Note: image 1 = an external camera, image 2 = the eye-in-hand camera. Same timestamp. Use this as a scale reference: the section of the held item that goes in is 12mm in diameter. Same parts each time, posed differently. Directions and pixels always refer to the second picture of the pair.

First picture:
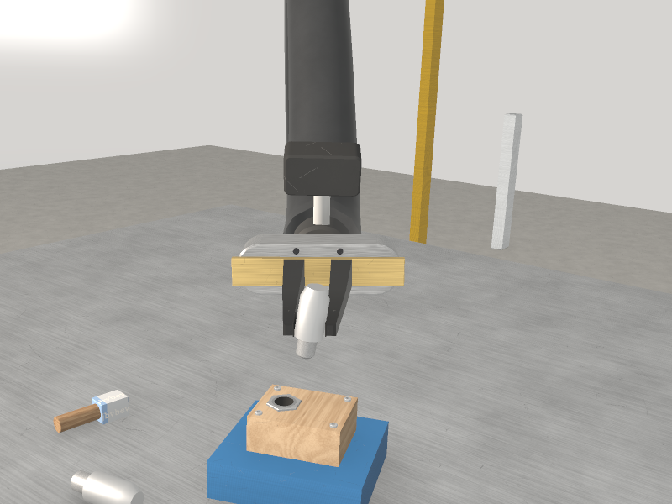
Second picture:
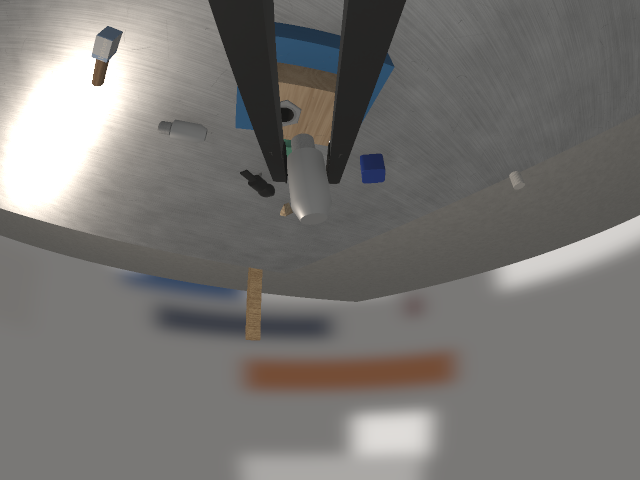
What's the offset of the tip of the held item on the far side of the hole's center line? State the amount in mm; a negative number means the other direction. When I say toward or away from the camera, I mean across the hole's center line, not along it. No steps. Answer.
-8.2
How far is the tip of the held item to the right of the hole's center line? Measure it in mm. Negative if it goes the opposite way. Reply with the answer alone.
11.2
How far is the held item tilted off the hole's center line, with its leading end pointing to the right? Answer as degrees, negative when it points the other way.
-8
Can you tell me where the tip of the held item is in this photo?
[302, 138]
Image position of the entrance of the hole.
[284, 114]
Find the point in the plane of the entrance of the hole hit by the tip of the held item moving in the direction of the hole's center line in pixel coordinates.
[303, 105]
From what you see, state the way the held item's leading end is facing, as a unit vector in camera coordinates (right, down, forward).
[-0.14, -0.94, 0.32]

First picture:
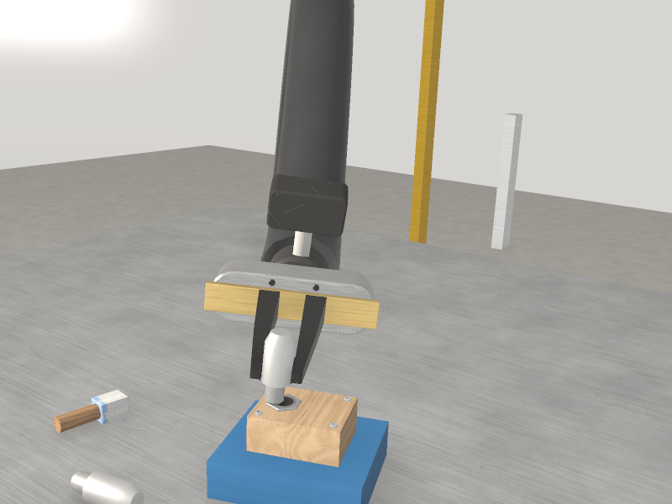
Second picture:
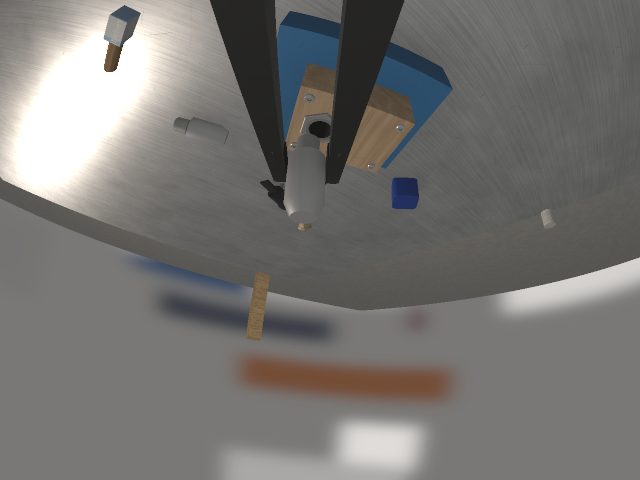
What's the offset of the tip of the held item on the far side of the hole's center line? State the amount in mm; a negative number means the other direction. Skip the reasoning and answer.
6.1
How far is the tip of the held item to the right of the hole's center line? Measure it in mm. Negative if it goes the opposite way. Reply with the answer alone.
-5.3
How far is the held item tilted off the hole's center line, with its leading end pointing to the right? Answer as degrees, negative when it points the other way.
-4
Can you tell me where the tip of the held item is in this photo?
[308, 139]
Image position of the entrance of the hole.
[320, 129]
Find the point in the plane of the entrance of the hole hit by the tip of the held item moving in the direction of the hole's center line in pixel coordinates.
[309, 136]
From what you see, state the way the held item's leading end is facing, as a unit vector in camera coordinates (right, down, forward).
[0.03, -0.93, 0.38]

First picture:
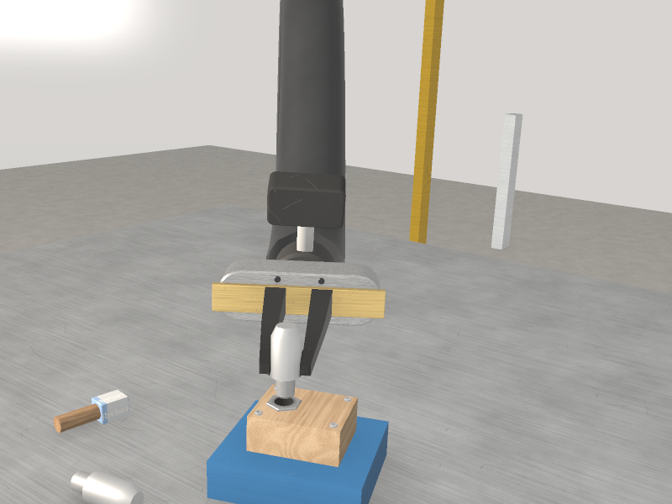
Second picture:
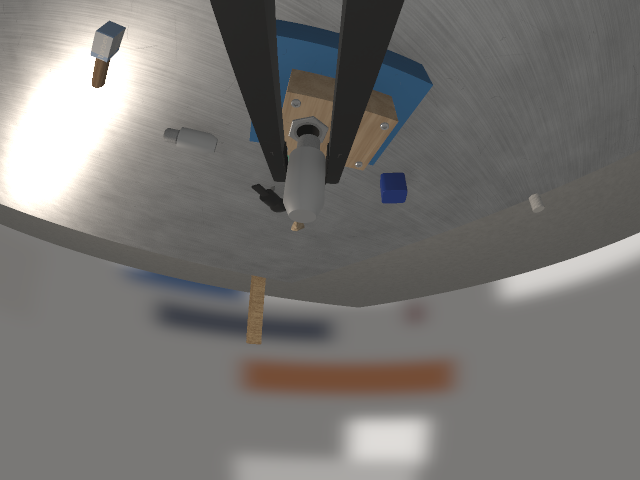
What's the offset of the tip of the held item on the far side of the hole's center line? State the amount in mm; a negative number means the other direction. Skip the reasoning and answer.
1.2
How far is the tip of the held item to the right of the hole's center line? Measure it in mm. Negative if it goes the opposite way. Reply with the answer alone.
0.9
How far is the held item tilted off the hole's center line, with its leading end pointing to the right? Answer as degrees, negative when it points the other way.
1
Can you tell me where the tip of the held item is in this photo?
[309, 139]
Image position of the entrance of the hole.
[308, 132]
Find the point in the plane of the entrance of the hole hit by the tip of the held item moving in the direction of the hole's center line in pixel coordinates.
[309, 134]
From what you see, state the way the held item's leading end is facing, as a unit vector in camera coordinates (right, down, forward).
[0.04, -0.91, 0.40]

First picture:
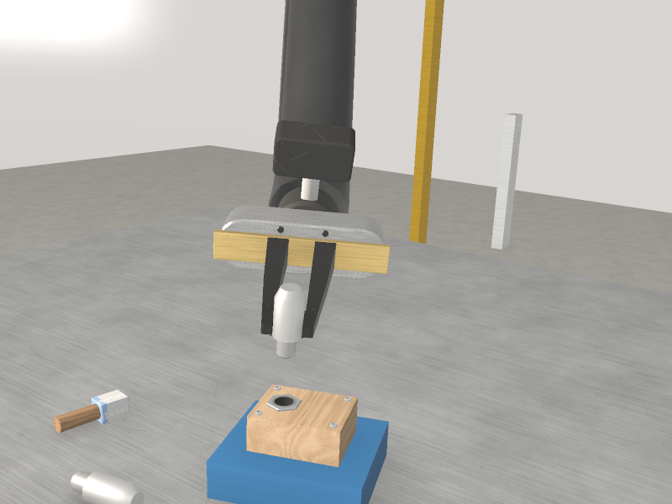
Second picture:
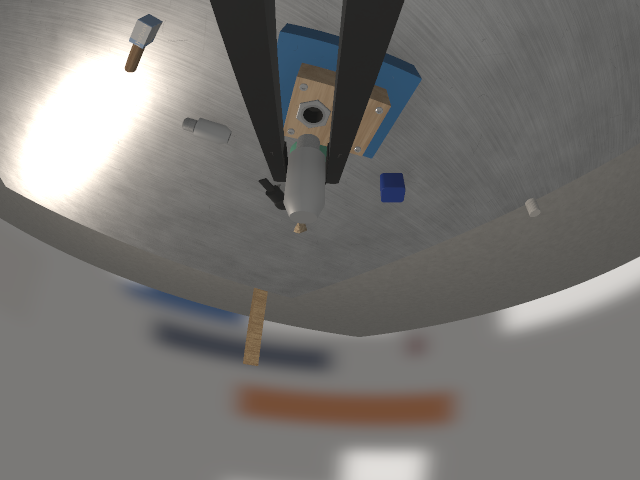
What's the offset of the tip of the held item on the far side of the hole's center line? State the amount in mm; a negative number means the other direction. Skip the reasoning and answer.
-3.7
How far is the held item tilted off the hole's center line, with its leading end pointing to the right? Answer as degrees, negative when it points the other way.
-3
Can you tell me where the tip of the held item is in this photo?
[308, 139]
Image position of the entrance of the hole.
[313, 115]
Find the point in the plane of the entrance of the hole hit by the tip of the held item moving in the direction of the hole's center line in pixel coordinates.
[313, 110]
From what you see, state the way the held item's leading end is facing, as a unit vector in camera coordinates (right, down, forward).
[0.03, -0.93, 0.38]
